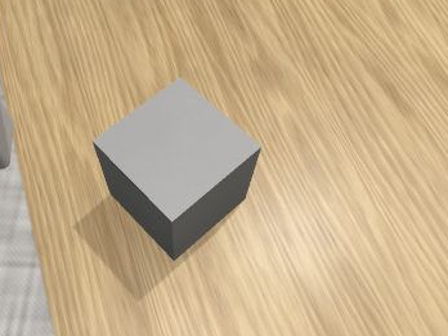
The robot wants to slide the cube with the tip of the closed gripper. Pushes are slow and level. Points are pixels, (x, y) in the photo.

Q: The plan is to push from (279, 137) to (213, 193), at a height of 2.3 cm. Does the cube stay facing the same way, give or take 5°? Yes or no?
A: No
